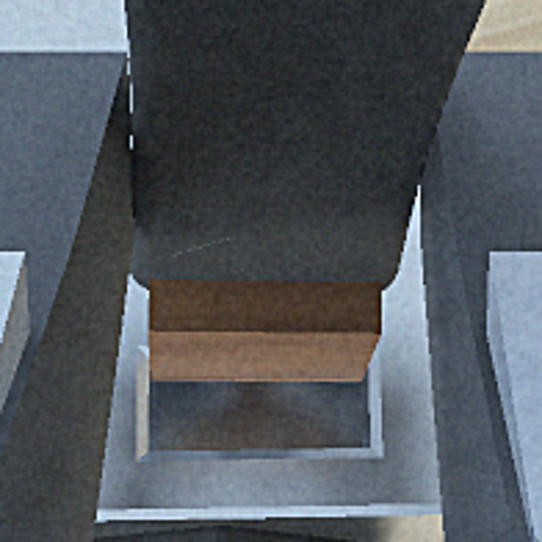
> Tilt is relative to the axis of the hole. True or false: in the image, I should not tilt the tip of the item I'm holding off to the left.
True
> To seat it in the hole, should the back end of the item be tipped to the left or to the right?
left
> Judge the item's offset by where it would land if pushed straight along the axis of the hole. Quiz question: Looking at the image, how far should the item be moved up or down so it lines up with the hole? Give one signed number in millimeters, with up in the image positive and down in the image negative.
-1.6 mm
